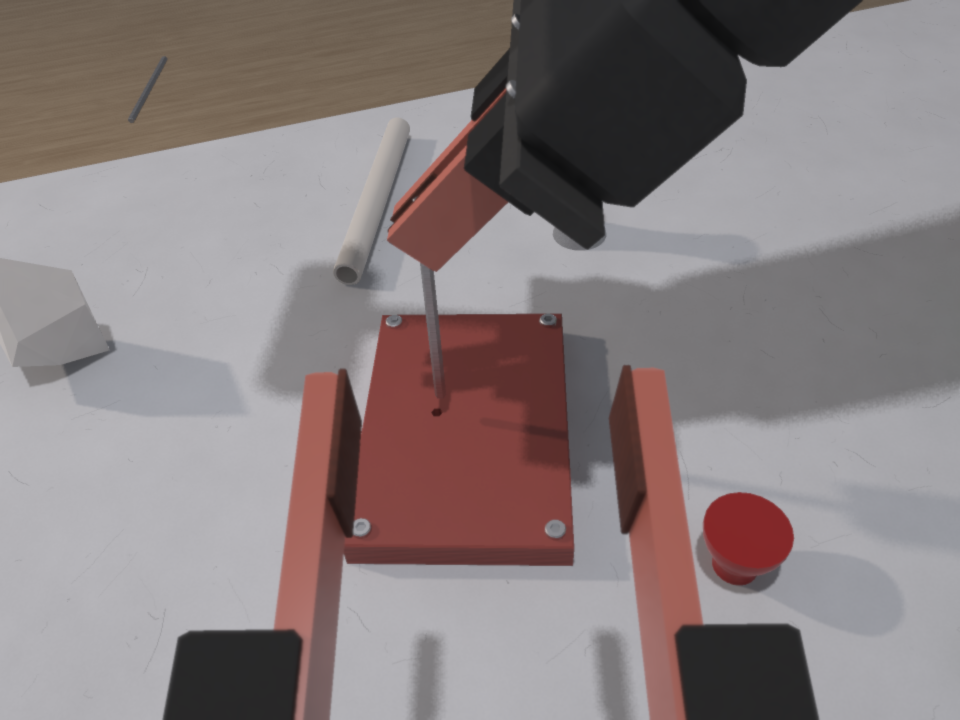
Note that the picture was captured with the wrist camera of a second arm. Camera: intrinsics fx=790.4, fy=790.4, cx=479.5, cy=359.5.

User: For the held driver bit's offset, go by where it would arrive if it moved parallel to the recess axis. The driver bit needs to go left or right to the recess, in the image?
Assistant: Left

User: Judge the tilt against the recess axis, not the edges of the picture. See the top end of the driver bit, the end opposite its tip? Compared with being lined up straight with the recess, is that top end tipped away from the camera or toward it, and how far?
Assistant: Away from the camera, 3 degrees.

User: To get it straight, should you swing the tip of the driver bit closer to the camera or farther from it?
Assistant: farther

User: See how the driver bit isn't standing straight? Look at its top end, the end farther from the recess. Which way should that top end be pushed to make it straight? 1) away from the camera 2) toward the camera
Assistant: 2
